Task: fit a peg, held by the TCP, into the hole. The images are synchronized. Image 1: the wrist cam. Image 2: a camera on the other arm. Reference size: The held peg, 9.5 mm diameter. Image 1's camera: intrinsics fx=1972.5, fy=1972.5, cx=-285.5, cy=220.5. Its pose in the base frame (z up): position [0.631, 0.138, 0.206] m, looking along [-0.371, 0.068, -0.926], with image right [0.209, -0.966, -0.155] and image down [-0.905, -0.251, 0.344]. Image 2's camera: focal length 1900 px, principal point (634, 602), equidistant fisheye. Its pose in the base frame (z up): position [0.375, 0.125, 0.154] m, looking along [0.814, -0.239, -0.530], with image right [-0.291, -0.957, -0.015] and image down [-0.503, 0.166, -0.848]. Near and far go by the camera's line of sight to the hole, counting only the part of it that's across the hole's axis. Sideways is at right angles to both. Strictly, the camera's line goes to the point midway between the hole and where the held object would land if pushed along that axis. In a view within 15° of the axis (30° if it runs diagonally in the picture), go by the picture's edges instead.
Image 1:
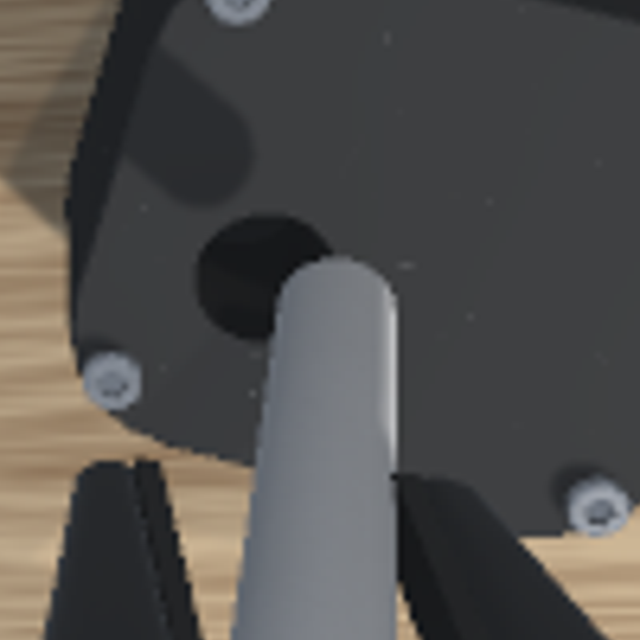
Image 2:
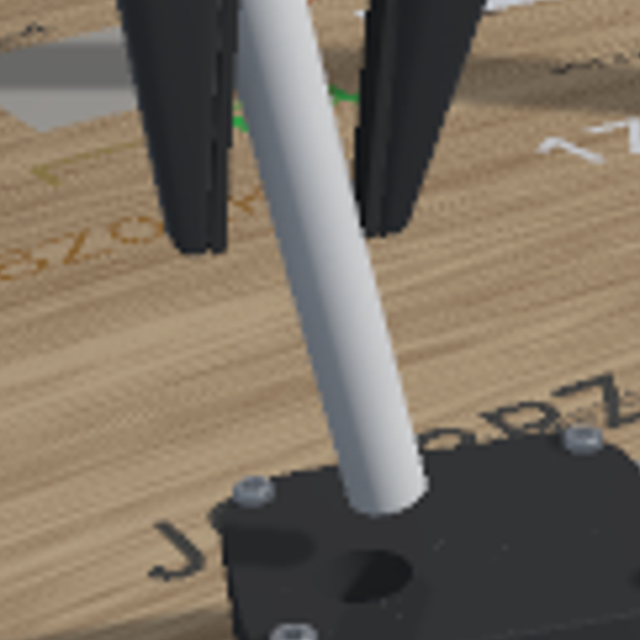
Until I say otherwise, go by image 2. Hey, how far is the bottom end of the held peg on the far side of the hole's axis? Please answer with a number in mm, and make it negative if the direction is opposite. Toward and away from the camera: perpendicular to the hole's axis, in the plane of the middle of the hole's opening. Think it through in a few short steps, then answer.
Image 2: leading end at (388, 496), hole at (361, 575)
Image 1: leading end at (336, 308), hole at (265, 278)
Let g be the gap along the axis, d the offset away from image 2's camera, and s the offset to the right in image 2
s ≈ 4.2 mm
In image 2 it looks 9.0 mm out along the axis: 0.86 g + 0.51 d - 0.01 s = 9.0
In image 1 it looks 3.9 mm out along the axis: 0.38 g - 0.72 d + 0.58 s = 3.9
Solving: g = 8.9 mm, d = 2.7 mm
=> 2.7
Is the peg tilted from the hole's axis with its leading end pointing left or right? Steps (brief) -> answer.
Leading end at (388, 496)
50 mm back along its center line: (288, 111)
If it were straight, that would be at (356, 93)
The difference has a component of 69.1 px left
At about 9.26 px/mm, that's 69.1 / 9.26 = 7.5 mm
Its rear end leans asin(7.5 / 50) = 9° that way, so its leading end points right
=> right
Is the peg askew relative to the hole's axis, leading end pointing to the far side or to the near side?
far side
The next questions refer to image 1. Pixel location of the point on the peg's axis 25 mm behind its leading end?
(327, 433)
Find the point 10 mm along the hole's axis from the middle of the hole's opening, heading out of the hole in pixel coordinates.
(277, 322)
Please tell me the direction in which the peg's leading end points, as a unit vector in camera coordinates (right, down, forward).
[0.31, -0.33, 0.89]
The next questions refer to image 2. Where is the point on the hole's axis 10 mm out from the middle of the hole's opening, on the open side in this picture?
(354, 502)
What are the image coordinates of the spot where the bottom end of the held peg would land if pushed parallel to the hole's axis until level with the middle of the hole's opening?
(394, 560)
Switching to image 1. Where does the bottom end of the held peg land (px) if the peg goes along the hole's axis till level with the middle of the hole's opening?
(322, 269)
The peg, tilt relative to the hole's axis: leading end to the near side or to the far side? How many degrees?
4° to the far side
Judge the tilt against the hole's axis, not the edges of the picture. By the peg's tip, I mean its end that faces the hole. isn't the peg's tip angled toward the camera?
no
